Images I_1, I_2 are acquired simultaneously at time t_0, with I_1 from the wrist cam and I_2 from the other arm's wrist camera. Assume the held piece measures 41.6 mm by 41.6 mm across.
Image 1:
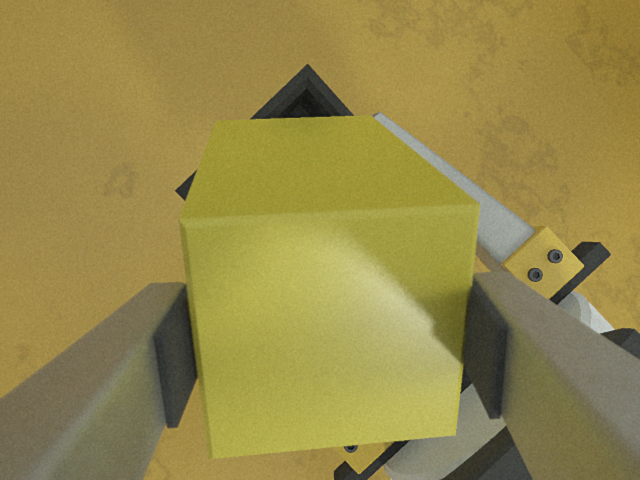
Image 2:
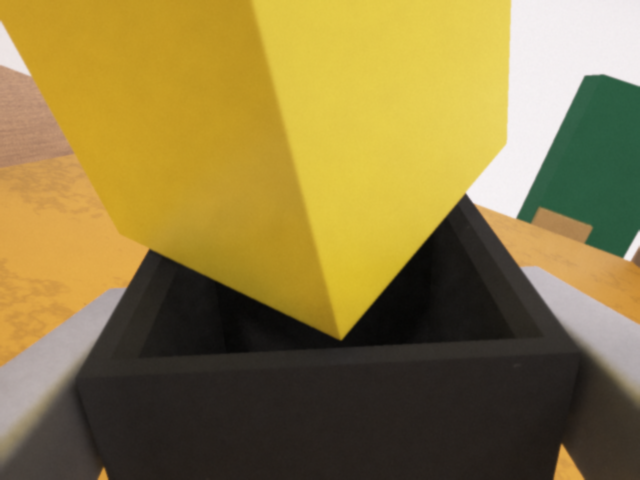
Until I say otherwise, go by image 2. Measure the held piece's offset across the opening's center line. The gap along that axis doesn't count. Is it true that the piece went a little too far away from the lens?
Yes
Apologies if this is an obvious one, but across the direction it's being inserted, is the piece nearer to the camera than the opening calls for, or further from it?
further
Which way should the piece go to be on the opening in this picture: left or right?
right
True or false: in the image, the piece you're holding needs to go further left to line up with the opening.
False
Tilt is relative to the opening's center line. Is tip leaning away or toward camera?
away
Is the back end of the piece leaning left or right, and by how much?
Left, 9°
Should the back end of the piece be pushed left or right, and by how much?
Right, 9°
